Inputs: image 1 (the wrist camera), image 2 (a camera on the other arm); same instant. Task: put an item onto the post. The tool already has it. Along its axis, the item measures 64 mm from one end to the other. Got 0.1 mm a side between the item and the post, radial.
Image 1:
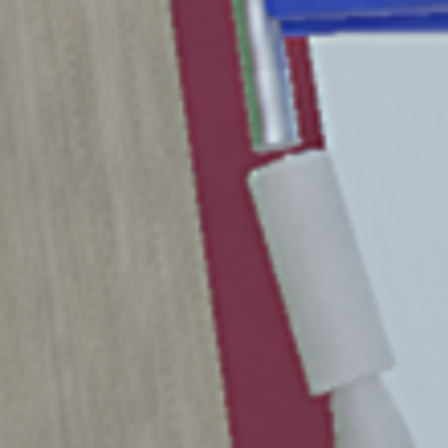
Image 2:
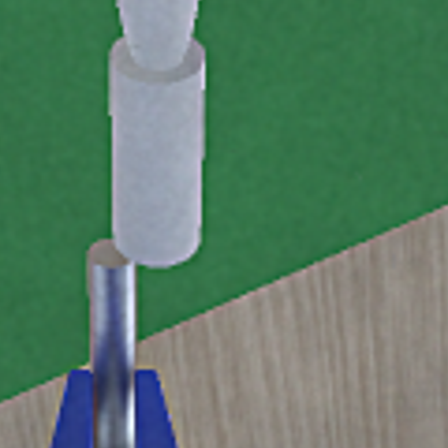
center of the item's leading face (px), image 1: (288, 164)
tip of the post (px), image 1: (276, 146)
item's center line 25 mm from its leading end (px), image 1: (356, 386)
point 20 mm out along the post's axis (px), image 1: (301, 321)
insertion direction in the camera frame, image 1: [-0.16, -0.94, 0.30]
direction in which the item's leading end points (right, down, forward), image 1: [-0.31, -0.90, 0.29]
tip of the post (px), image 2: (111, 253)
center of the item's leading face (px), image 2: (156, 237)
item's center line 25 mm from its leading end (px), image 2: (157, 50)
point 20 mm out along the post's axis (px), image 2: (110, 94)
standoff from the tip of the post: 3.2 mm
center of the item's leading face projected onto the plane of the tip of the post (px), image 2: (156, 261)
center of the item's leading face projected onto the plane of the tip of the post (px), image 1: (284, 136)
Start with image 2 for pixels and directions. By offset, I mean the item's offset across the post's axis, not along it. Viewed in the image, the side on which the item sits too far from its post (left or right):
Right
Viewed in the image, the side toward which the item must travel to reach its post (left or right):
Left
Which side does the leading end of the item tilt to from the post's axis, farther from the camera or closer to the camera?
farther
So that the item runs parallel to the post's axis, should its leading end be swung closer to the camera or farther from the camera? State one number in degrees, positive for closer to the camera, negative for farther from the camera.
+9
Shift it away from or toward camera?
Away
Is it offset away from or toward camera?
Toward
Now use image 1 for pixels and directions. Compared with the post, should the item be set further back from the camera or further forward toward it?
Further back
